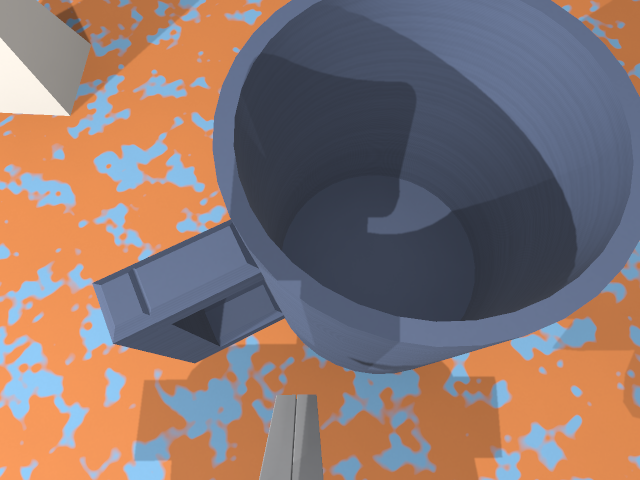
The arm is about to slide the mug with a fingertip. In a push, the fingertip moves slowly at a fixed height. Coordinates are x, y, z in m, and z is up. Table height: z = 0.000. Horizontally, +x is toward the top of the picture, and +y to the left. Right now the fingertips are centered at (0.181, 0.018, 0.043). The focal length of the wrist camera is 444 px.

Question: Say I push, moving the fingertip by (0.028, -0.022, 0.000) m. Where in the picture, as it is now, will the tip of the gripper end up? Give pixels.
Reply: (389, 292)

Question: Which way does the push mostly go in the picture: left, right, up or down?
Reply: up

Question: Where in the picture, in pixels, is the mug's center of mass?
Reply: (369, 237)

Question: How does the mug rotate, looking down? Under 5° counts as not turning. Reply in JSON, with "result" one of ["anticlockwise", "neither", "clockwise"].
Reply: {"result": "anticlockwise"}

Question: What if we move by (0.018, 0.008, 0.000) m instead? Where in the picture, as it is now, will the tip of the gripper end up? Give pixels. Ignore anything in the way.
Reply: (263, 335)
